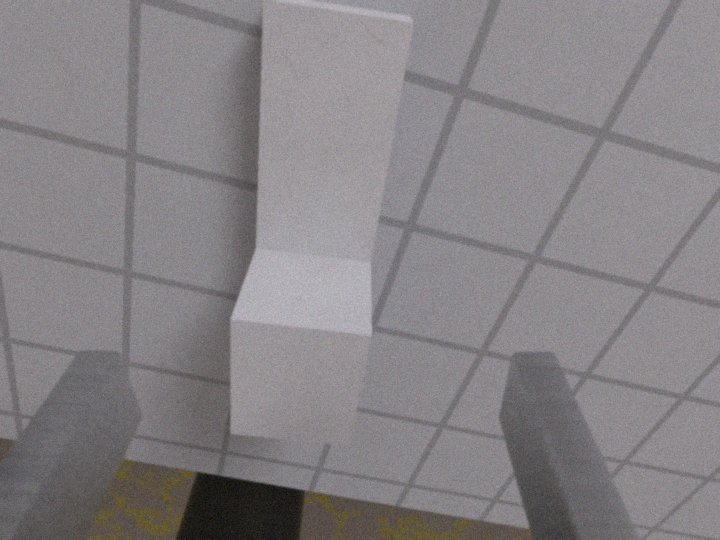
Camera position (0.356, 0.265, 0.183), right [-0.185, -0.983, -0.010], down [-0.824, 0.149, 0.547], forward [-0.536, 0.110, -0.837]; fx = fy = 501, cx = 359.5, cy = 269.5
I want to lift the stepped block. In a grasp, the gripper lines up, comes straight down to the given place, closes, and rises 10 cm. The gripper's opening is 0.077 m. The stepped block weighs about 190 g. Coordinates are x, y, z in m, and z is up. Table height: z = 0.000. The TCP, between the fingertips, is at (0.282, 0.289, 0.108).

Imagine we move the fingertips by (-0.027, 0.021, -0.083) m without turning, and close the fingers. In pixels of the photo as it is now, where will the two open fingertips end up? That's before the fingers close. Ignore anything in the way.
(196, 281) and (399, 281)

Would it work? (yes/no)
yes
